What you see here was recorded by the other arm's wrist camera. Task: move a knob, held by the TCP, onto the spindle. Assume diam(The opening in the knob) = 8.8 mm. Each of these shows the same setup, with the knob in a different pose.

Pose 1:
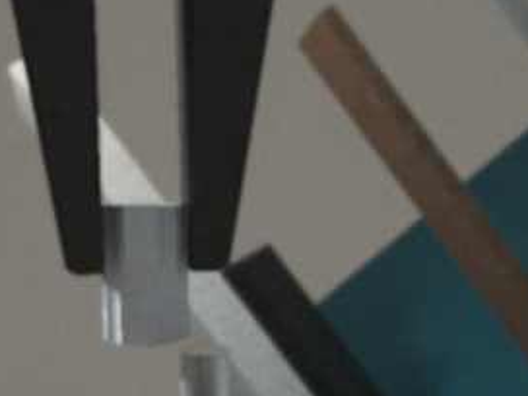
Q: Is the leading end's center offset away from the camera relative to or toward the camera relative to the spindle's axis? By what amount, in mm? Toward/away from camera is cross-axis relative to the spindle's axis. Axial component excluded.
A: Away, 4.0 mm

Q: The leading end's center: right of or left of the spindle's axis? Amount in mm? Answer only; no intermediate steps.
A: Left, 10.0 mm

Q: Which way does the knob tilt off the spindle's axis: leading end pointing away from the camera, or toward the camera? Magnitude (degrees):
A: 0 deg

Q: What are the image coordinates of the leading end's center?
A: (147, 337)

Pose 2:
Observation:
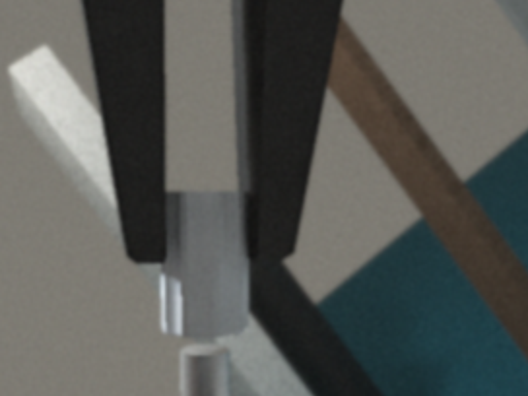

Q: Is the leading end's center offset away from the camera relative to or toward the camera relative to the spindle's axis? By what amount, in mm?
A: 0.0 mm

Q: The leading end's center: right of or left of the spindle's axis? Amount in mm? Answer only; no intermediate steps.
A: 0.0 mm

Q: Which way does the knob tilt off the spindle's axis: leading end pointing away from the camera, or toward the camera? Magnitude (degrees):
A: 0 deg

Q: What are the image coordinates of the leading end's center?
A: (204, 329)

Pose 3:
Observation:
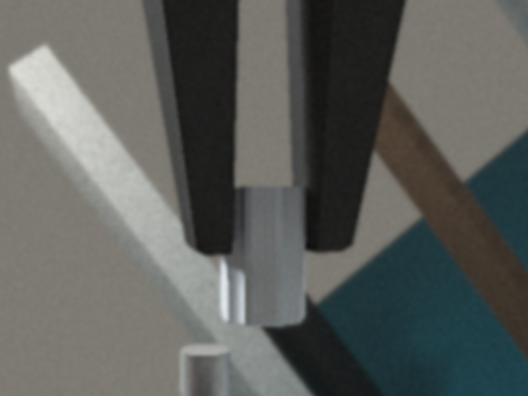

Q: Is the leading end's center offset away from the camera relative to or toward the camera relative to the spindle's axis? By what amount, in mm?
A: Away, 5.7 mm

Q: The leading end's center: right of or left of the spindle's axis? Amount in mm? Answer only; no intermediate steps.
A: Right, 10.1 mm

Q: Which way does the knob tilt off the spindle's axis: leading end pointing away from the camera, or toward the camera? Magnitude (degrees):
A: 0 deg

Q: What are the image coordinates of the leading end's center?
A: (263, 318)

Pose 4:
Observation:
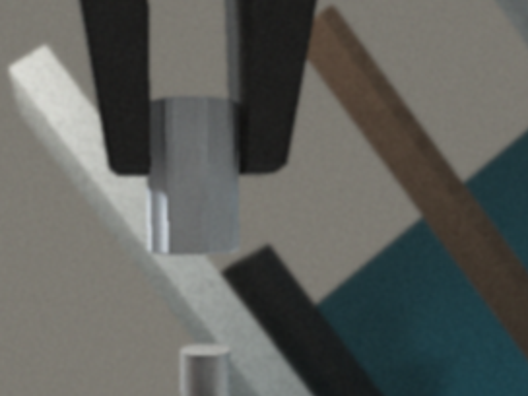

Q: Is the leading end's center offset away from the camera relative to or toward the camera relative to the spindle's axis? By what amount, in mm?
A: Toward, 3.8 mm

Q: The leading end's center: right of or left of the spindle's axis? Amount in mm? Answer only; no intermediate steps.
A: Left, 1.7 mm

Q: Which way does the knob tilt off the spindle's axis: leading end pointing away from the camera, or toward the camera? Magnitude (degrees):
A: 0 deg

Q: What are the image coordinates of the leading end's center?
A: (193, 251)

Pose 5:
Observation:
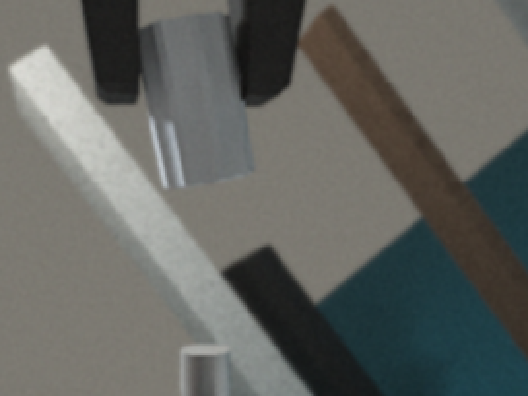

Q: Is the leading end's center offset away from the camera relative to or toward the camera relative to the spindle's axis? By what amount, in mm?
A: Toward, 5.0 mm

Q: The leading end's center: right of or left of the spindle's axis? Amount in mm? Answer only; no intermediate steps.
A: Right, 1.0 mm

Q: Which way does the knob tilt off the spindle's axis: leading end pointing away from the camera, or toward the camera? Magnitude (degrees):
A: Away, 7 deg

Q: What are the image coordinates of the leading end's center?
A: (209, 179)

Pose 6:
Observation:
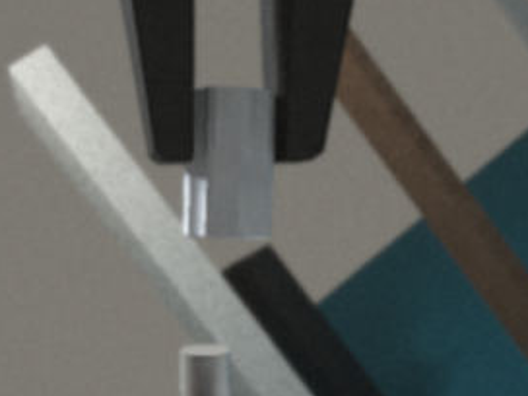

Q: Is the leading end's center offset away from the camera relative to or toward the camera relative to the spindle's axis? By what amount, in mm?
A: Away, 0.9 mm

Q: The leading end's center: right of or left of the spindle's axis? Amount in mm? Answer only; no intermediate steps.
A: Right, 3.9 mm

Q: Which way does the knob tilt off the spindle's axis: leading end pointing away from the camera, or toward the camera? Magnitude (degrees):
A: 0 deg

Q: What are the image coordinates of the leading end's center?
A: (226, 236)

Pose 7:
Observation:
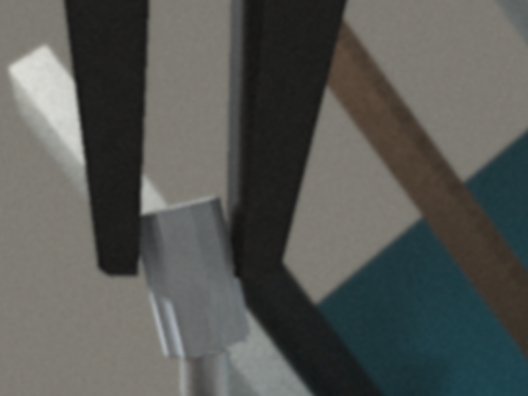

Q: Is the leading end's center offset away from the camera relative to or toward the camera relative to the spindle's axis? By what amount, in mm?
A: Toward, 2.7 mm

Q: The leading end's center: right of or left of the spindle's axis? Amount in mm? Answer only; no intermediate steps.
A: Right, 0.4 mm

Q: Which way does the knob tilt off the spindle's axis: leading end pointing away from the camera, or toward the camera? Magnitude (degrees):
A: Away, 2 deg

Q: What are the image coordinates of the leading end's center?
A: (207, 343)

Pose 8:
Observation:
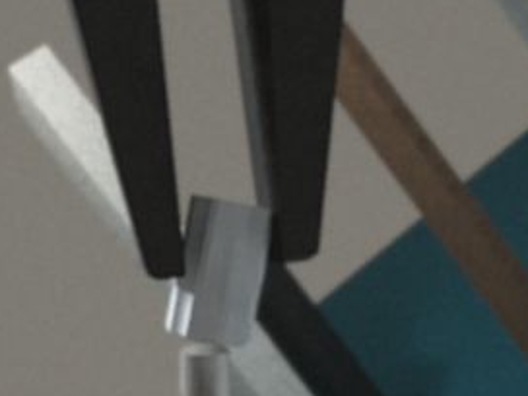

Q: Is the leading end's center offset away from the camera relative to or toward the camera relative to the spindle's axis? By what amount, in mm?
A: Away, 1.9 mm

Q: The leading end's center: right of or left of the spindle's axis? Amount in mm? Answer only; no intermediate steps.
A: Right, 0.4 mm

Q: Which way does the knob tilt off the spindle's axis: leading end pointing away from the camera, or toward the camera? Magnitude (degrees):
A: Toward, 2 deg

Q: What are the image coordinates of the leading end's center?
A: (207, 335)
